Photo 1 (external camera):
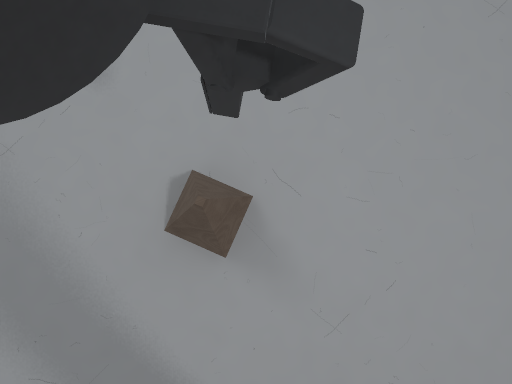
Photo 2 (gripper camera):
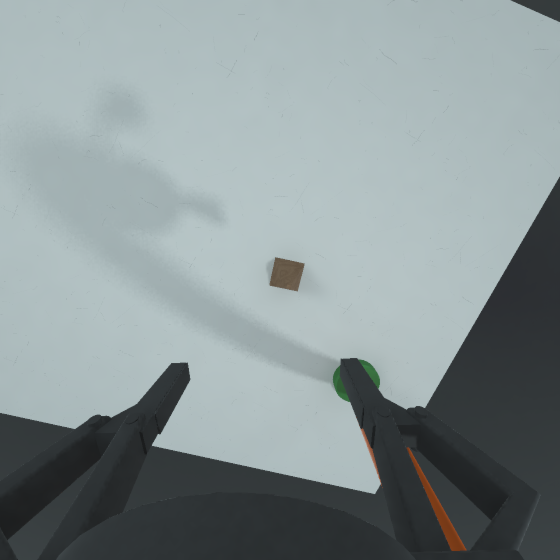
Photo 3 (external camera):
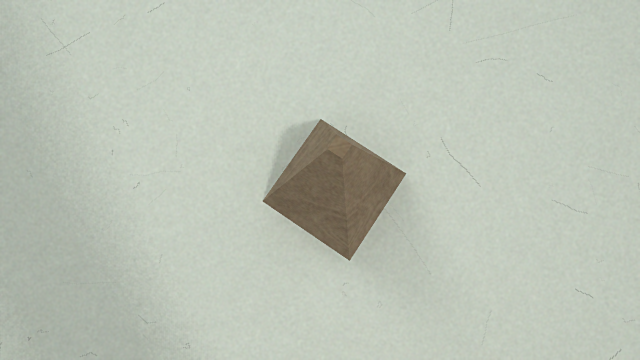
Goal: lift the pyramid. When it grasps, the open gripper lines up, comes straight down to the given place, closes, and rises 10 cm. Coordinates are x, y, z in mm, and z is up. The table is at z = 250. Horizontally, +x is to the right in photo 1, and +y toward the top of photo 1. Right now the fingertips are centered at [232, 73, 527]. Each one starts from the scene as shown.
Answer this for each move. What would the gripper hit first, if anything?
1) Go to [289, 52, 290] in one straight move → The pyramid
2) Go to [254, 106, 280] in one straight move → Nothing
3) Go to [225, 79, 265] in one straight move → The pyramid
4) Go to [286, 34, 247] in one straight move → The pyramid
